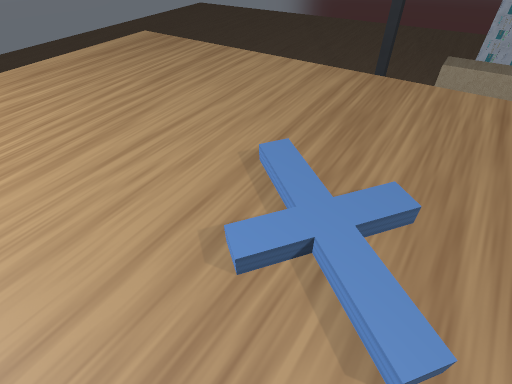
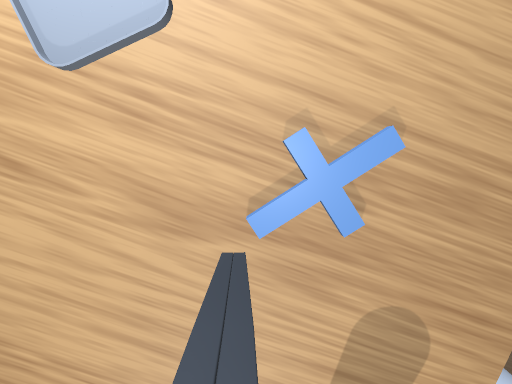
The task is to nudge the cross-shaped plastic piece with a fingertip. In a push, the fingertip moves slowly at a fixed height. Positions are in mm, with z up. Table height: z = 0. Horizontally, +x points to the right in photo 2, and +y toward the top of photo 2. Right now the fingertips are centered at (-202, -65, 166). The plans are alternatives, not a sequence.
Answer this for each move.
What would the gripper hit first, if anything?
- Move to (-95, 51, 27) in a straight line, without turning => Nothing
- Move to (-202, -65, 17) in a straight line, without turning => Nothing
